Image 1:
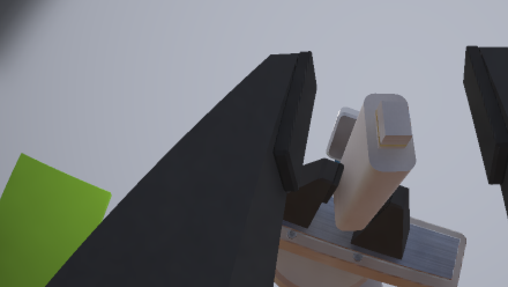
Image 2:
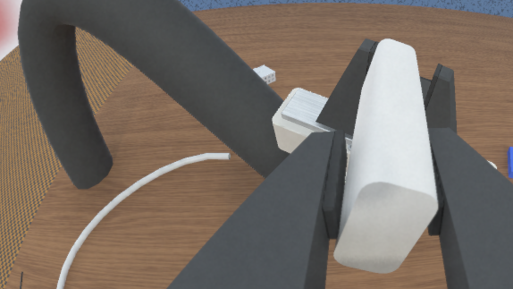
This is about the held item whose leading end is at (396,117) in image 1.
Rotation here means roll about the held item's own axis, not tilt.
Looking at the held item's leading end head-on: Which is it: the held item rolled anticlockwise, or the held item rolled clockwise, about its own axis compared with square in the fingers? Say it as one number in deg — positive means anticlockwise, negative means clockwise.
21

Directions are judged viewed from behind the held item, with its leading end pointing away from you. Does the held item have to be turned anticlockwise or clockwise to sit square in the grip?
Anticlockwise

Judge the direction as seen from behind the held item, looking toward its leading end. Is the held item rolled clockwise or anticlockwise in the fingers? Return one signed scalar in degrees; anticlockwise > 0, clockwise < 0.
-21

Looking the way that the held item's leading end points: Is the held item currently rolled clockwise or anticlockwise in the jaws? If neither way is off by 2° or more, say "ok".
Clockwise

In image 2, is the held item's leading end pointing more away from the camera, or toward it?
Away
